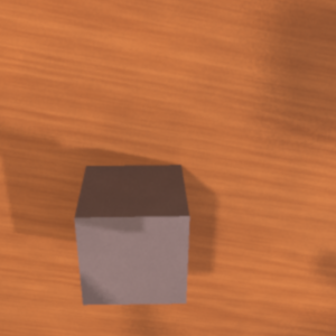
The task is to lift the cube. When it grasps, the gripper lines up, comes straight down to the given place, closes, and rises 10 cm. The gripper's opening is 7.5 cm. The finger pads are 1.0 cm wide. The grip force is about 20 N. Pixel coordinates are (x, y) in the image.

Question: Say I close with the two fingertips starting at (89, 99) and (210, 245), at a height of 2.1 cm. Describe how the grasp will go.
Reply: It slips out as the fingers close.
